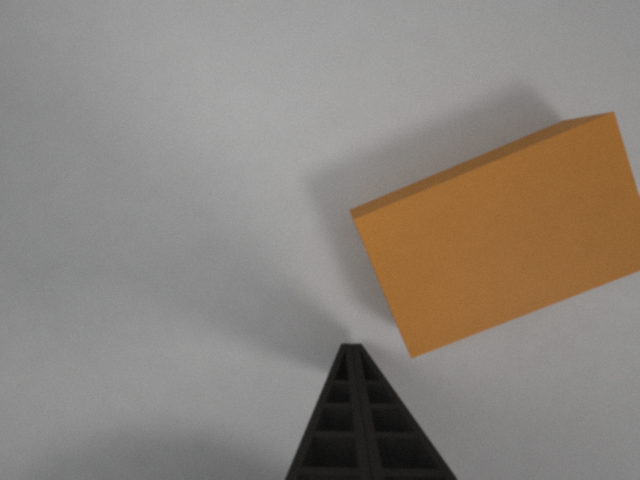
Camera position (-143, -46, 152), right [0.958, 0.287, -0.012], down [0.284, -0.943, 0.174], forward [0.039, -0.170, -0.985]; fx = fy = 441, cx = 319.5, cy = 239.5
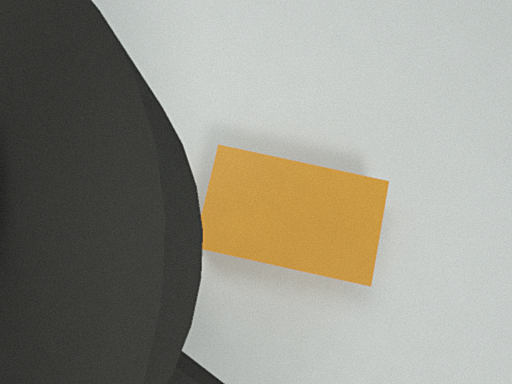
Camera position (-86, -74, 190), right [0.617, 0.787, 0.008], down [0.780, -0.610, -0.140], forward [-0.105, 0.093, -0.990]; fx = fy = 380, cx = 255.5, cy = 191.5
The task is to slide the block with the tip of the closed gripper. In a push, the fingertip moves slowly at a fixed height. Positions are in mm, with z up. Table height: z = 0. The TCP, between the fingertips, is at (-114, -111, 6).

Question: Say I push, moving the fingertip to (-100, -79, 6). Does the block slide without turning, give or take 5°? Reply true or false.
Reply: true

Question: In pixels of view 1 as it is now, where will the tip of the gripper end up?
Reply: (415, 294)
